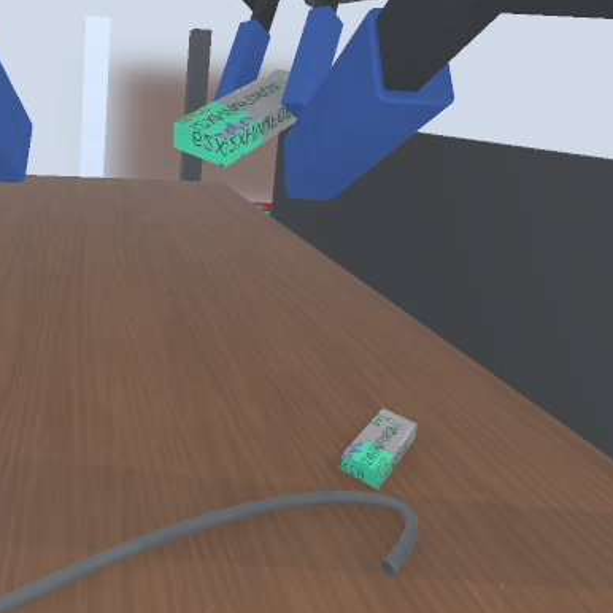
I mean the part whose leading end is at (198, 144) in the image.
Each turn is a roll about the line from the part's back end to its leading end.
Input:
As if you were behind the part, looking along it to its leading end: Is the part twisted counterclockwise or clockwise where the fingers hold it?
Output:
Counterclockwise
